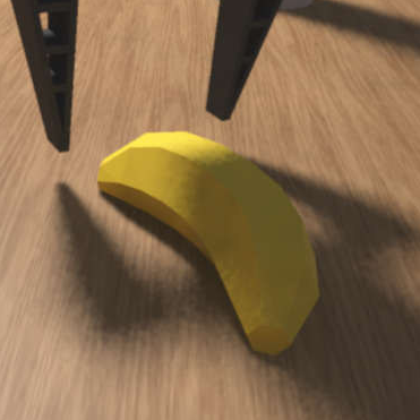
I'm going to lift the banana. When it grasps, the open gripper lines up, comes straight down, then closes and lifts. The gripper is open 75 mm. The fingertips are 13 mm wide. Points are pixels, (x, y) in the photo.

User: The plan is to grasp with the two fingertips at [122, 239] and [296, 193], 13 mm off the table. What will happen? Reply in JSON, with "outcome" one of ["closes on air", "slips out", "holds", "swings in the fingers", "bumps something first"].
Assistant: {"outcome": "holds"}
